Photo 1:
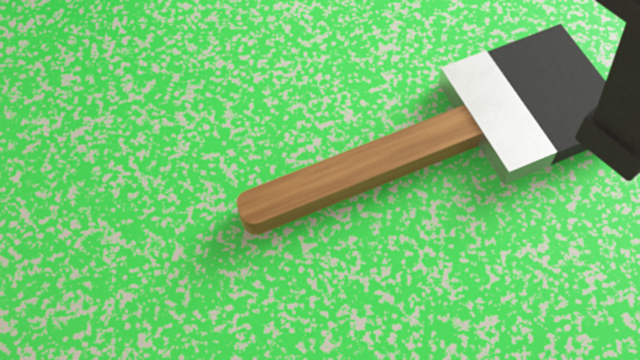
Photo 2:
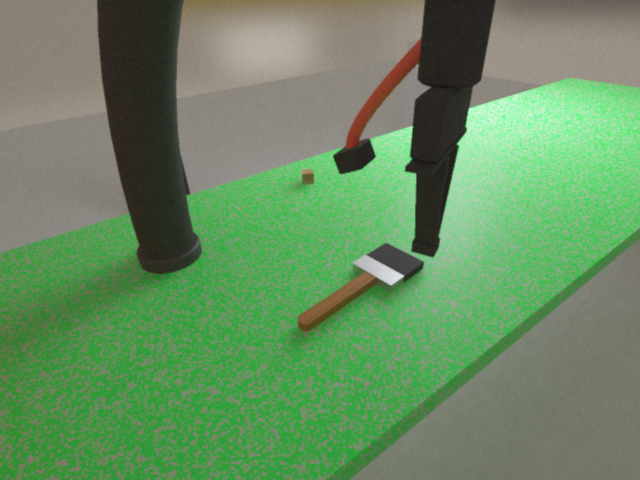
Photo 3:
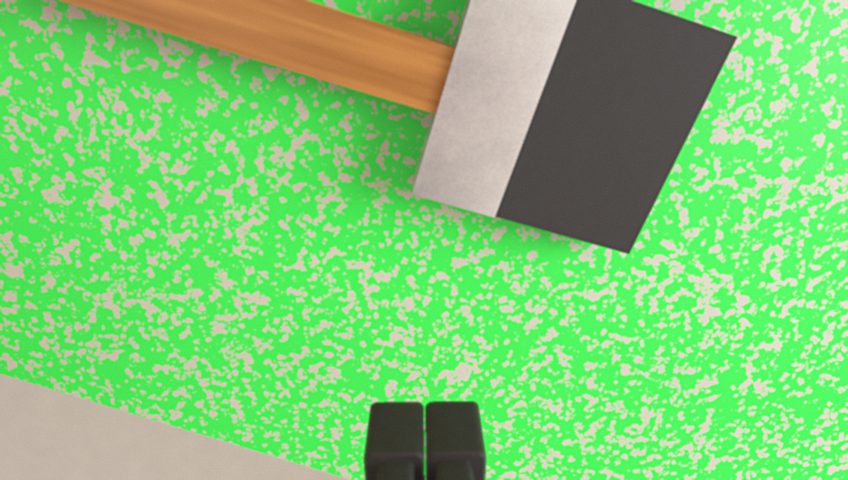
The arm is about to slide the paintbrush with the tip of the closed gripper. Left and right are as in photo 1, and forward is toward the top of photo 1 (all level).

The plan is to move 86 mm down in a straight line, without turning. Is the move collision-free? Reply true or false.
false
